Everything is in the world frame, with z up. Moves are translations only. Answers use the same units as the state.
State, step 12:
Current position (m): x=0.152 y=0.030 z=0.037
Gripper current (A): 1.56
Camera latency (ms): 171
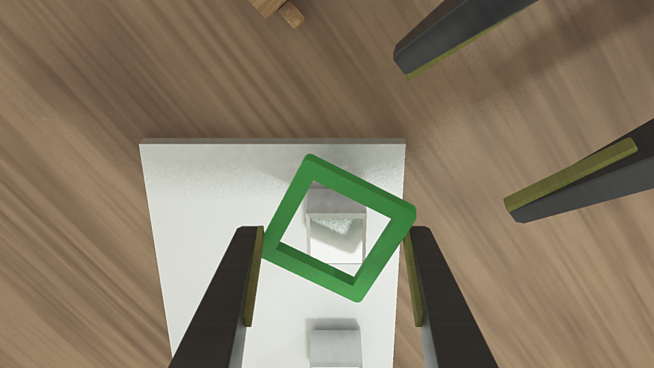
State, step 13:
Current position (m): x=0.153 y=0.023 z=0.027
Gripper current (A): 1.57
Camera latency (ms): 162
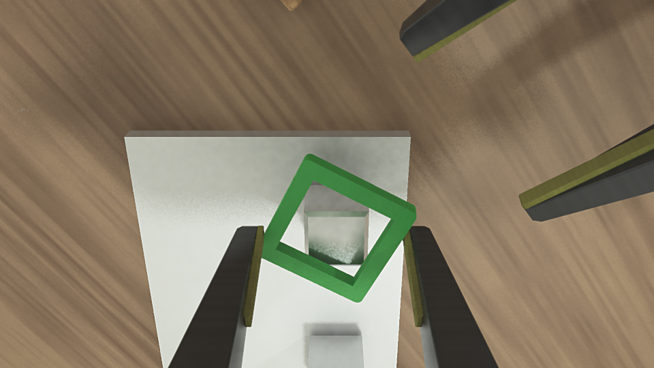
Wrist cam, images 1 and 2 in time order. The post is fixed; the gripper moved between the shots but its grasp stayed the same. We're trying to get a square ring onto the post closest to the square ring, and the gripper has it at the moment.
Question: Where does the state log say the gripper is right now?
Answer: x=0.153 y=0.023 z=0.027
